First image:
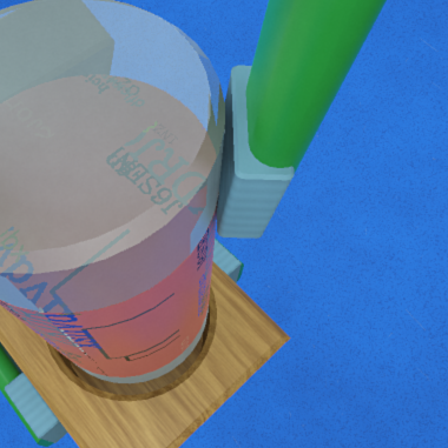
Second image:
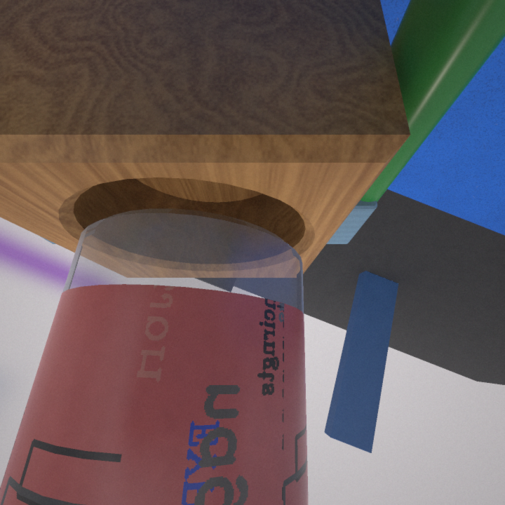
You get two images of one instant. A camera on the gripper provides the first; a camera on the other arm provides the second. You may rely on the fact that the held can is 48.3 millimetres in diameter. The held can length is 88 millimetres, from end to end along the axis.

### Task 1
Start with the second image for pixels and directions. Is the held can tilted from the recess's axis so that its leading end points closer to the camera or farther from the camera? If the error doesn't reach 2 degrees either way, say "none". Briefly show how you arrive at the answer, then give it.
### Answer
Leading end at (199, 256)
30 mm back along its center line: (181, 399)
If it were straight, that would be at (190, 397)
The difference has a component of 1.6 px closer to the camera
At about 1.07 px/mm, that's 1.6 / 1.07 = 1.5 mm
Its back end leans asin(1.5 / 30) = 3° that way, so its leading end points farther from the camera
=> Farther
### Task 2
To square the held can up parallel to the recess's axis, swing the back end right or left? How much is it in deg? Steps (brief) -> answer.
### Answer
Leading end at (199, 256)
30 mm back along its center line: (181, 399)
If it were straight, that would be at (190, 397)
The difference has a component of 9.1 px left
At about 5.14 px/mm, that's 9.1 / 5.14 = 1.8 mm
Its back end leans asin(1.8 / 30) = 3° that way, so its leading end points right
=> Right, 3 degrees
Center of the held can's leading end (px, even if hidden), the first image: (130, 305)
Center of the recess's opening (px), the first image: (130, 310)
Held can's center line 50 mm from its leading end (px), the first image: (100, 232)
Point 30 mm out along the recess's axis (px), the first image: (123, 277)
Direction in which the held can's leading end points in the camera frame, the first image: [0.06, 0.42, 0.91]
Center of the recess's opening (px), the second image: (198, 243)
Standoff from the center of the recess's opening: 3.4 mm
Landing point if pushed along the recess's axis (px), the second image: (200, 243)
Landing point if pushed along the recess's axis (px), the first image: (131, 309)
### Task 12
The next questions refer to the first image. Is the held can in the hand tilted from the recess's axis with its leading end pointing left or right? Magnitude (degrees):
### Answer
Right, 4 degrees
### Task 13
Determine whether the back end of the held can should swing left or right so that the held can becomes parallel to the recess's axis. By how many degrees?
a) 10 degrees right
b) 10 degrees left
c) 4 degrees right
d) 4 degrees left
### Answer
c
